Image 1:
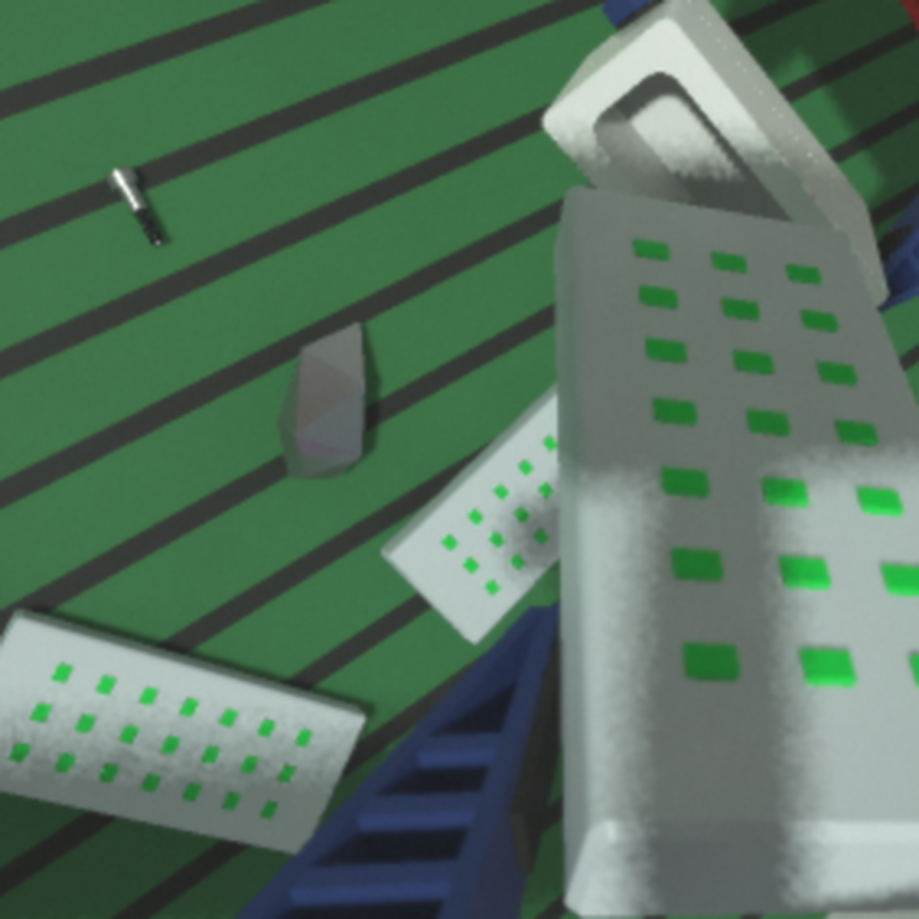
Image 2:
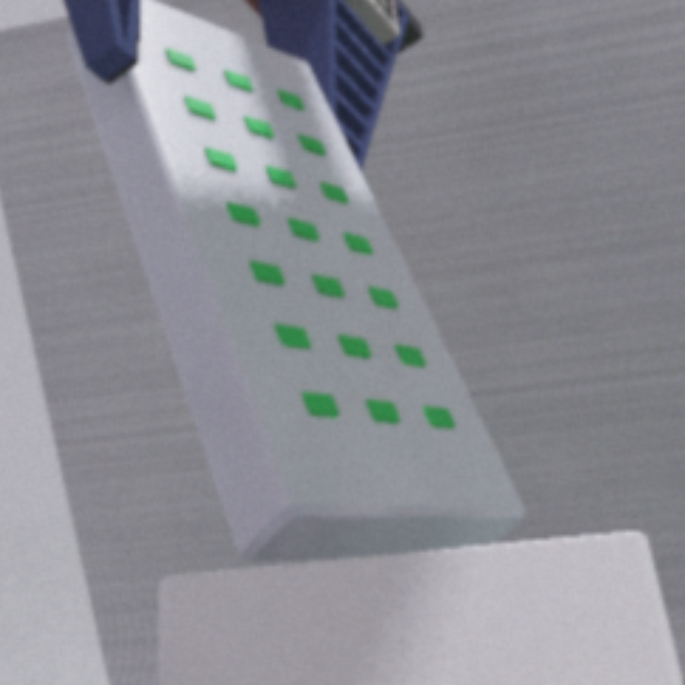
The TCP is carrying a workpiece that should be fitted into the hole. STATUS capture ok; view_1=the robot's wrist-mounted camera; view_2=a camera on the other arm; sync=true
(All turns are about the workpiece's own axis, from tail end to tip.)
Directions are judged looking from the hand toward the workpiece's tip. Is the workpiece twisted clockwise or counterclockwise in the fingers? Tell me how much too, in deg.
19 degrees clockwise
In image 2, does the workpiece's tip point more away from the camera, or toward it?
Toward
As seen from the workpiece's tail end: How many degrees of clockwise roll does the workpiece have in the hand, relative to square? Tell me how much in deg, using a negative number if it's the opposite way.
19
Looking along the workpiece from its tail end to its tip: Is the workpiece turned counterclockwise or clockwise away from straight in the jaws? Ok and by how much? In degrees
19 degrees clockwise
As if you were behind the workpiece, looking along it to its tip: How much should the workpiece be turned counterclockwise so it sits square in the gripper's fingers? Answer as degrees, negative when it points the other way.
19
